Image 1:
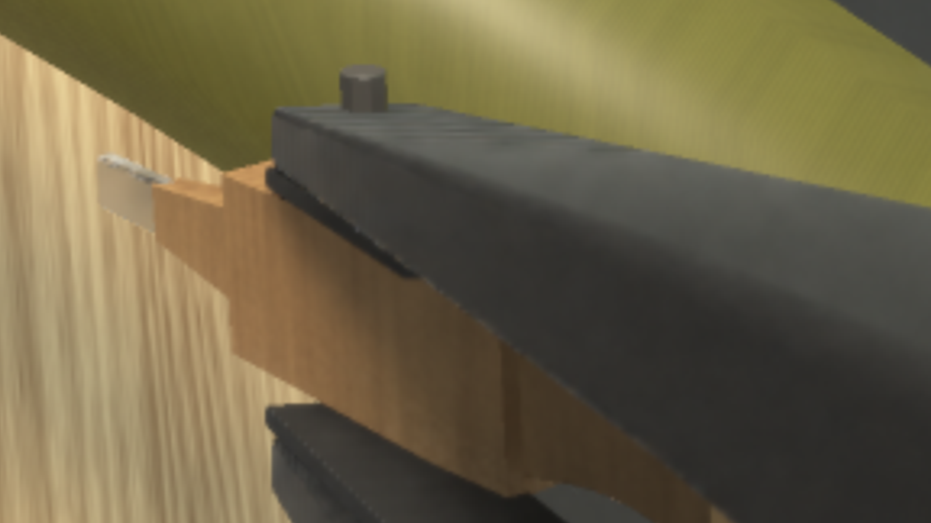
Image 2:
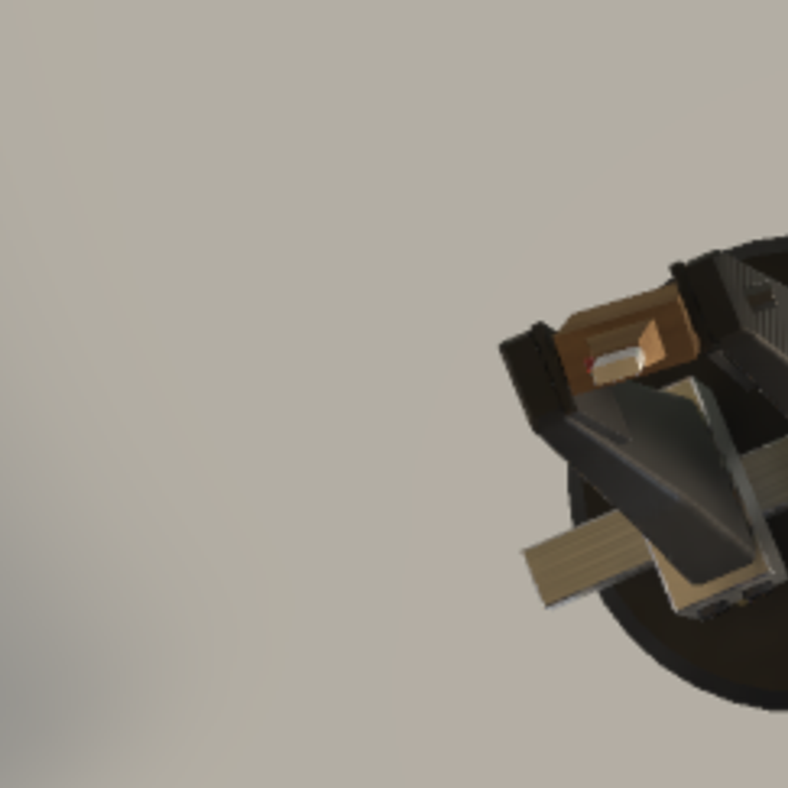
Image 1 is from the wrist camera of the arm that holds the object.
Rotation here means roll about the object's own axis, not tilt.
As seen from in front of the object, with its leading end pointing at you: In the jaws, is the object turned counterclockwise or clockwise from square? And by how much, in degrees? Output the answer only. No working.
6.9° clockwise
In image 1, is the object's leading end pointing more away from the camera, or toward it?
Away
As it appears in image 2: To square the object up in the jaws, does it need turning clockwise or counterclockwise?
Counterclockwise
